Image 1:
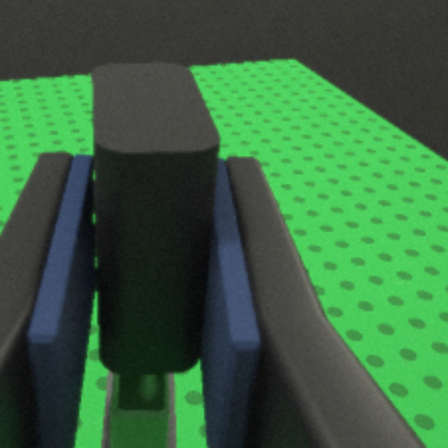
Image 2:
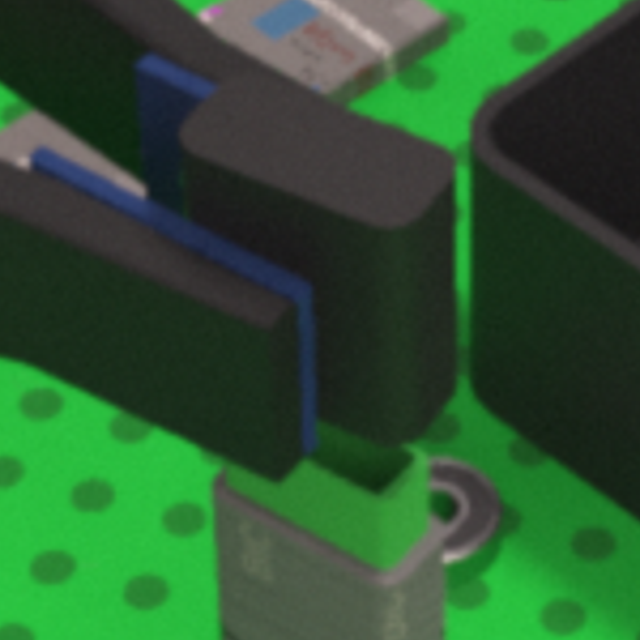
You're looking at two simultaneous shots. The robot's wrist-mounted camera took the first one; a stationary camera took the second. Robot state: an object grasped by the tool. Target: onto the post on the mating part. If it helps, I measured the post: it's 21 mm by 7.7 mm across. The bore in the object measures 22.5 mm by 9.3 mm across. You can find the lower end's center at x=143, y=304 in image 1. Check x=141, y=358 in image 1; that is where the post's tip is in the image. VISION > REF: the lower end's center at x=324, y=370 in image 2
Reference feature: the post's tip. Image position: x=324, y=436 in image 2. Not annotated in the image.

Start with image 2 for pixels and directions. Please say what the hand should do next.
Twist the object 6 deg clockwise, as seen from its top. Then slide it straight on.

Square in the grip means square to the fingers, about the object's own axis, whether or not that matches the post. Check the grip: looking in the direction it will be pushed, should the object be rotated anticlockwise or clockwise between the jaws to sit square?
It should be rotated clockwise between the jaws.

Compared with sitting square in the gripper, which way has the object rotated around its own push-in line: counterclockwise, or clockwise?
It has rotated counterclockwise, by 6 degrees.

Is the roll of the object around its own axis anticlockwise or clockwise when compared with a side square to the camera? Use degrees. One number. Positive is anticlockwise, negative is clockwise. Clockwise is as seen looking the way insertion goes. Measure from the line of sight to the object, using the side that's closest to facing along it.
-33

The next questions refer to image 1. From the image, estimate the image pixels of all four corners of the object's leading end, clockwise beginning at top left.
x=95, y=250, x=177, y=248, x=205, y=374, x=99, y=378

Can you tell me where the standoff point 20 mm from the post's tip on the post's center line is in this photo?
x=144, y=243

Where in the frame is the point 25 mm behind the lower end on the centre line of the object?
x=147, y=137

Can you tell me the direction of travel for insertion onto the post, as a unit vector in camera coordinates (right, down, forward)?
[-0.01, 0.86, 0.51]

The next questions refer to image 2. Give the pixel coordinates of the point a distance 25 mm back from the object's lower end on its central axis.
x=318, y=184

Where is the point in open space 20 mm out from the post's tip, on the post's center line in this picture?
x=319, y=292

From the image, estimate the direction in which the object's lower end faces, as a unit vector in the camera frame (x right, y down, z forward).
[-0.02, 0.79, 0.61]

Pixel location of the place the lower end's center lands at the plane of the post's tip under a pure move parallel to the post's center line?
x=327, y=438

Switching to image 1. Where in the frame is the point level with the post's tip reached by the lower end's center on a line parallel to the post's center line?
x=142, y=356
